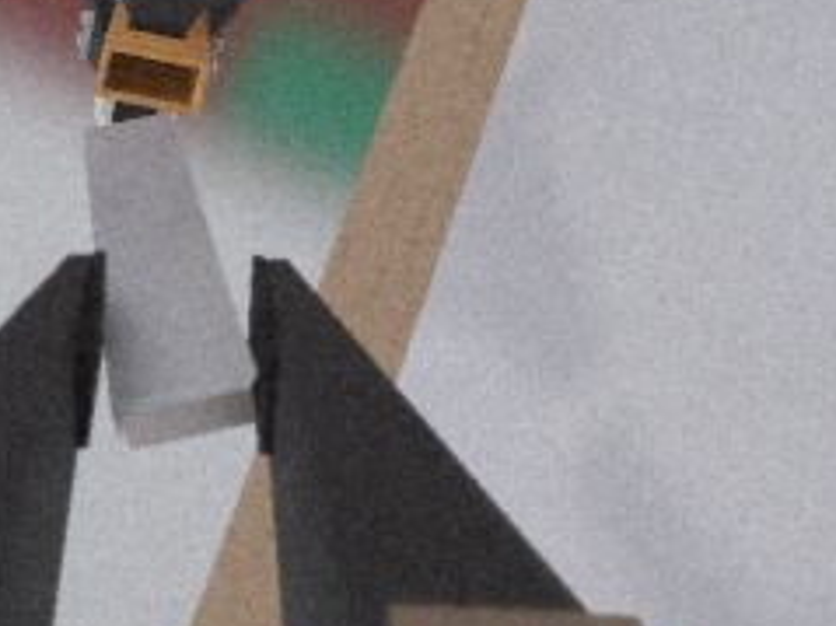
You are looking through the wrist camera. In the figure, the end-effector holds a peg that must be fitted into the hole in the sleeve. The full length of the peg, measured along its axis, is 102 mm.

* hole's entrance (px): [151, 79]
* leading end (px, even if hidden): [129, 135]
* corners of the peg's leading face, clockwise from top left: [88, 132], [165, 115], [170, 138], [93, 154]
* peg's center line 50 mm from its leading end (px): [151, 238]
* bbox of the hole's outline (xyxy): [103, 51, 199, 107]
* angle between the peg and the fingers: 8 deg
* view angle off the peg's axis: 22 deg
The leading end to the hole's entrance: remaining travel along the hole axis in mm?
Can't tell exactly from this far: probably 4 to 30 mm. A closer look would settle it.
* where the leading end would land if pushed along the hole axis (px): [135, 102]
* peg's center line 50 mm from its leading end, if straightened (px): [113, 226]
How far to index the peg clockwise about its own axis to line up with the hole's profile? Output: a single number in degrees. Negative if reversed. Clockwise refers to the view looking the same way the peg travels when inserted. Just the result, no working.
23
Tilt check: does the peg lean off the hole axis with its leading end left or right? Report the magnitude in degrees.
left, 8 deg
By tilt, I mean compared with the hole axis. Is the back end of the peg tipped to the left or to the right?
right
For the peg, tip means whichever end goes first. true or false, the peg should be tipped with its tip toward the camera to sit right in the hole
false
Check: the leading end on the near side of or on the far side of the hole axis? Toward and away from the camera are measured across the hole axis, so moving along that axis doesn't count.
far side
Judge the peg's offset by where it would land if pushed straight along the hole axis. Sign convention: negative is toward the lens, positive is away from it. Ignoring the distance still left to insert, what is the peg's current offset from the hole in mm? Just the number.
6.3
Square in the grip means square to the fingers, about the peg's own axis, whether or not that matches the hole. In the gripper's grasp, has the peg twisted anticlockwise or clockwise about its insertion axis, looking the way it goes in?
Anticlockwise
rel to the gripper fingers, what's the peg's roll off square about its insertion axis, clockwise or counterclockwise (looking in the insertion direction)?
counterclockwise
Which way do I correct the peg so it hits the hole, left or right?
right
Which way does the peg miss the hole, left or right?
left
